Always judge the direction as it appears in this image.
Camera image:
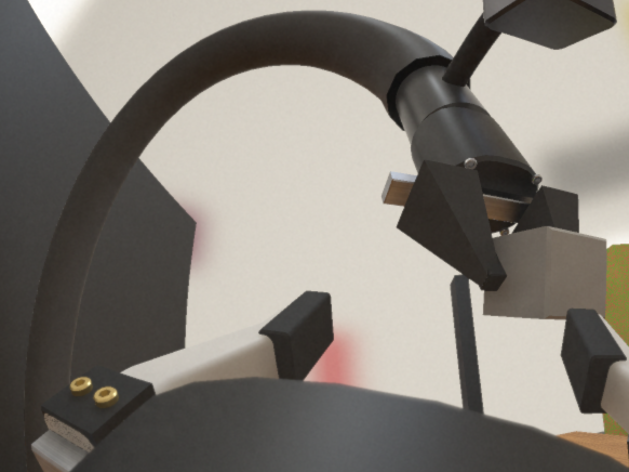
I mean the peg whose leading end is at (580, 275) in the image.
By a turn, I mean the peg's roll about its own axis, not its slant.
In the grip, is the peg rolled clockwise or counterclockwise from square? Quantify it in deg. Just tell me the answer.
2° clockwise
